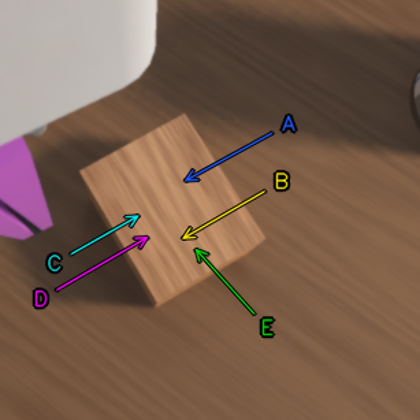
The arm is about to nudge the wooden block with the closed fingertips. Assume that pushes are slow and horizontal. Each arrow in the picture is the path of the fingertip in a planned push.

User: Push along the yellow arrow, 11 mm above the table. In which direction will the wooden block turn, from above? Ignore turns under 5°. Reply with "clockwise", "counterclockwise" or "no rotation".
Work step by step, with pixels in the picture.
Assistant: The push goes from [264, 191] to [183, 238].
In the picture, it goes mostly left.
The center of mass is at [168, 215].
The push's line passes below the center of mass.
Pushing left, below the center of mass, turns it clockwise.
Answer: clockwise
